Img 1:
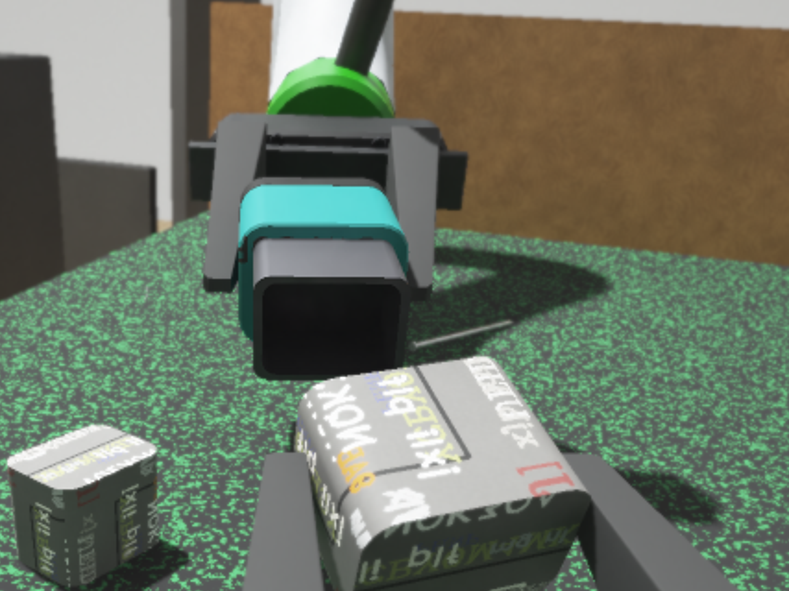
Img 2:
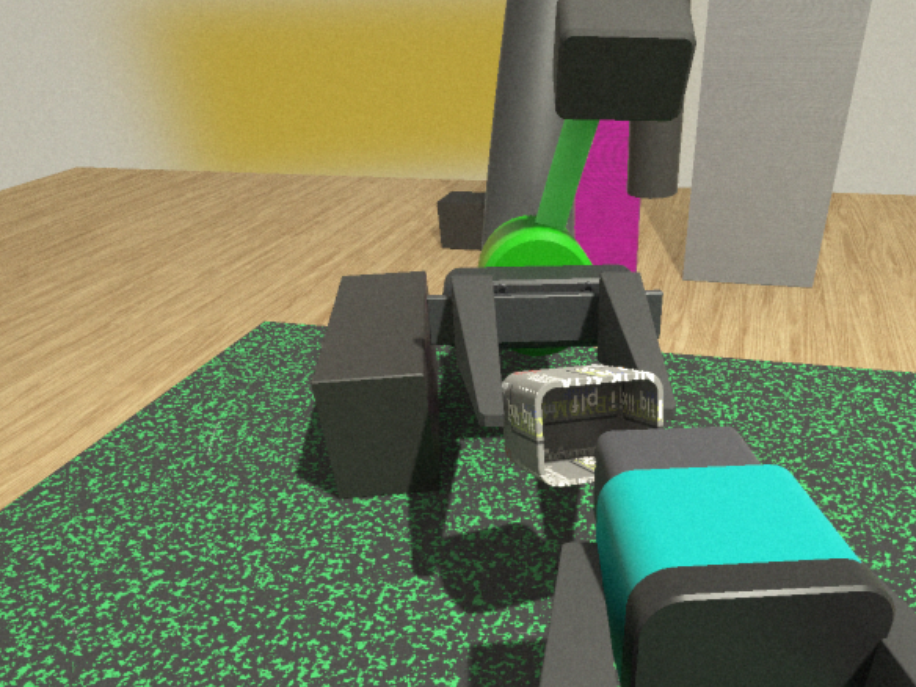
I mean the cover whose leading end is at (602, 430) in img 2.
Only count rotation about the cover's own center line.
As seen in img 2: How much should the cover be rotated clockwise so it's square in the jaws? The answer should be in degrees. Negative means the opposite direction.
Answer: 2.0
